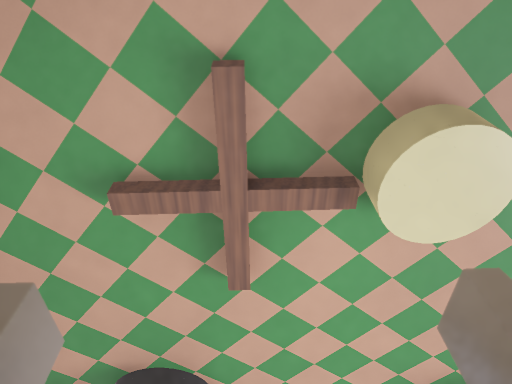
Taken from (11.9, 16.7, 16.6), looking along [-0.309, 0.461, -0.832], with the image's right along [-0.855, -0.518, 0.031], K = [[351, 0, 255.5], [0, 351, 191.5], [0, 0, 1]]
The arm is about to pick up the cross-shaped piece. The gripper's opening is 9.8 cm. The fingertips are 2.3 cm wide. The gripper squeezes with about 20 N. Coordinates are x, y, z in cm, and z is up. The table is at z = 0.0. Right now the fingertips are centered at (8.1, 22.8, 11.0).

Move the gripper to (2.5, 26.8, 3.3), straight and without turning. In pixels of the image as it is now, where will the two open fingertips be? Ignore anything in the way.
(208, 266) and (393, 260)

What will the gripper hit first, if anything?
Nothing
